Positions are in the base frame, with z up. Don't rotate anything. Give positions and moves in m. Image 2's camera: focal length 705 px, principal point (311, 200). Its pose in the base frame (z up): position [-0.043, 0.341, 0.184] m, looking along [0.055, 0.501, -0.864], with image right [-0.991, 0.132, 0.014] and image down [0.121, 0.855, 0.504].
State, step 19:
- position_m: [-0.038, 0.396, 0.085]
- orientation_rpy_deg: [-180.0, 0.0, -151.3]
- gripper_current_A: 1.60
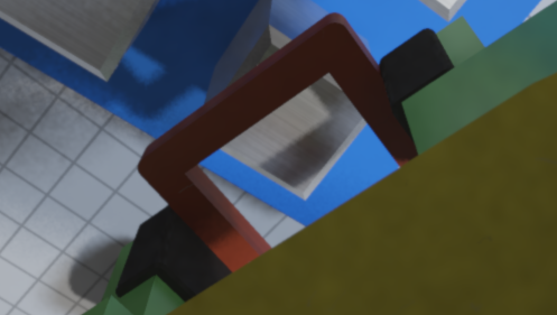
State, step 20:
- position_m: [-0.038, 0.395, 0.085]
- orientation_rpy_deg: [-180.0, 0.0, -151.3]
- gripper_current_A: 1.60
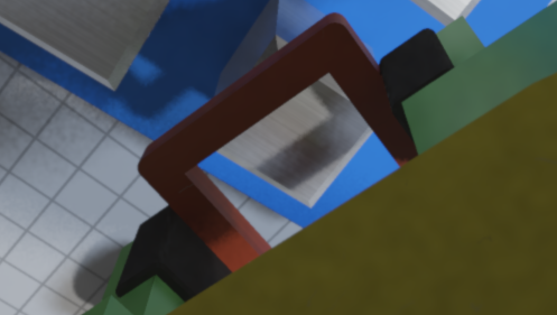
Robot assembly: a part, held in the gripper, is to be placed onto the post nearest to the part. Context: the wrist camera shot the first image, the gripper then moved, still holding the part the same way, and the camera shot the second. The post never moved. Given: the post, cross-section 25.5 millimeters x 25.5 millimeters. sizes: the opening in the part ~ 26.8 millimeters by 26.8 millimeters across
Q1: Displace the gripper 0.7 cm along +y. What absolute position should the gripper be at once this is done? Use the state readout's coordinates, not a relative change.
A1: [-0.038, 0.402, 0.085]
